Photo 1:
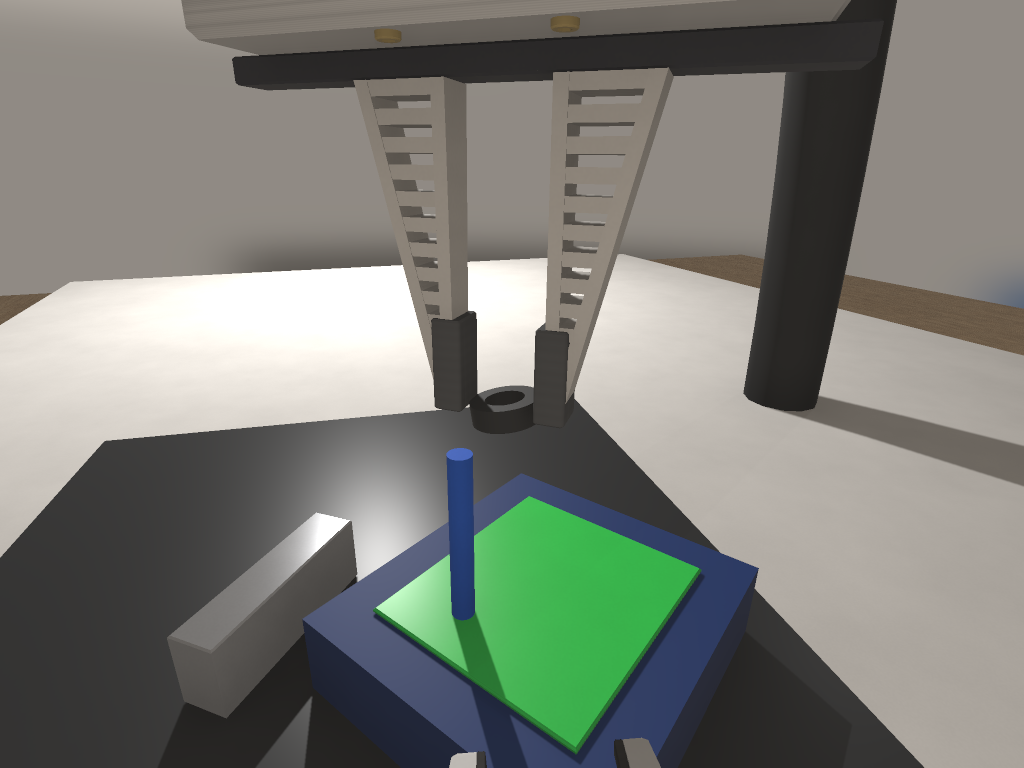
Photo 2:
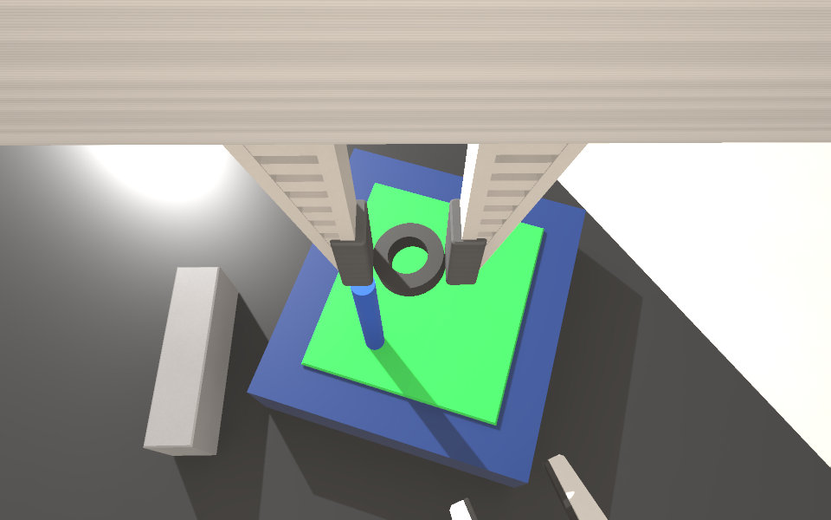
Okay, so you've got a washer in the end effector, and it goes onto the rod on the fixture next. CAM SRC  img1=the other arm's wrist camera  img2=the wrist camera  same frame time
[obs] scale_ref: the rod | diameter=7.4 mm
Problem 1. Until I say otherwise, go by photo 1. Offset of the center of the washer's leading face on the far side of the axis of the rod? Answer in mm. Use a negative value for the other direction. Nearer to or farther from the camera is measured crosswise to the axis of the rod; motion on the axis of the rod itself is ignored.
-5.4
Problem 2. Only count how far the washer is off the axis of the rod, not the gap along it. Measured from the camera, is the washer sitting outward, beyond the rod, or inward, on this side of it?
Inward
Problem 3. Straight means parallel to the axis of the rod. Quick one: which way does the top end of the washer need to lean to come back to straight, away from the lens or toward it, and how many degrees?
Toward the lens, 3°
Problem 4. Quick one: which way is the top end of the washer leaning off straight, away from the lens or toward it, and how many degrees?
Away from the lens, 3°
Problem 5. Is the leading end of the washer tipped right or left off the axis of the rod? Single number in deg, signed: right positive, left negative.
8
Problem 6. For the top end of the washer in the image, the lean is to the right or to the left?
left
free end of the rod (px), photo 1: [459, 454]
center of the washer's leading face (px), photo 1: [507, 419]
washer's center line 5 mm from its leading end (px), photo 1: [505, 401]
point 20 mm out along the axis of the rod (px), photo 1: [458, 387]
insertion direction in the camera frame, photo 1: [-0.01, 0.93, 0.36]
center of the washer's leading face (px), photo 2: [411, 264]
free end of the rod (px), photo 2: [362, 283]
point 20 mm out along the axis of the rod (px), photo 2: [355, 253]
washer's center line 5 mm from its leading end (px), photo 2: [408, 256]
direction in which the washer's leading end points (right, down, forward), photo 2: [0.13, 0.40, 0.90]
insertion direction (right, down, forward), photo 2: [-0.02, 0.42, 0.91]
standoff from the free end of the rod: 13.0 mm
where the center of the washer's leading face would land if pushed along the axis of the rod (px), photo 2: [411, 283]
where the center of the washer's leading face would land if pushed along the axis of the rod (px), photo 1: [507, 463]
